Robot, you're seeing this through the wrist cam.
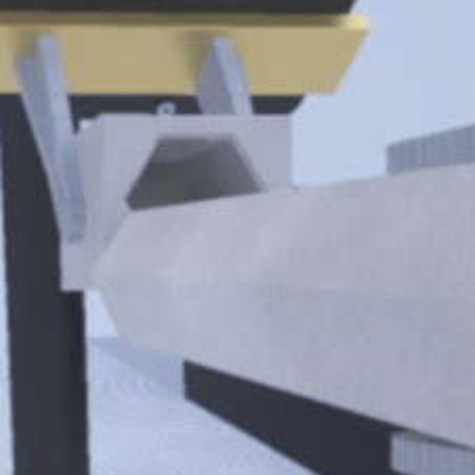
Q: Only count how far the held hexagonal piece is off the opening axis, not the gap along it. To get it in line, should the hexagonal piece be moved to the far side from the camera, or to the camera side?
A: To the far side from the camera, 12 mm.
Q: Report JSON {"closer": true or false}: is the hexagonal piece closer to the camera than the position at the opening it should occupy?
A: {"closer": true}
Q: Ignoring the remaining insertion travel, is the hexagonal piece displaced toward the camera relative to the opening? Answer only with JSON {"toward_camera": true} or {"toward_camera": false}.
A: {"toward_camera": true}
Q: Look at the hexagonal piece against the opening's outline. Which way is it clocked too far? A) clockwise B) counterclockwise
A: A
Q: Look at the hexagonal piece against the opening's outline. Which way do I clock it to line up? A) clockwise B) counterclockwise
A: B
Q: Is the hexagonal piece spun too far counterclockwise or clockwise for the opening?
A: Clockwise
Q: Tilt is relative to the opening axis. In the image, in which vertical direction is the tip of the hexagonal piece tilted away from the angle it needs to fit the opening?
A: Up
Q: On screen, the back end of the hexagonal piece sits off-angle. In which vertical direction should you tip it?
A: Up
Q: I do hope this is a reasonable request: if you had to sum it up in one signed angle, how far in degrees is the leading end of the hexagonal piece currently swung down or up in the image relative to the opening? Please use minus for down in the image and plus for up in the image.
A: +3.3°
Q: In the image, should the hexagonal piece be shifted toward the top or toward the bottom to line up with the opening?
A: Toward the top
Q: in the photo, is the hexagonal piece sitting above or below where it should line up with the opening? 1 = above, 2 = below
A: 2
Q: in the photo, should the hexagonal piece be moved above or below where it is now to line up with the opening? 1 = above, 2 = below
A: 1
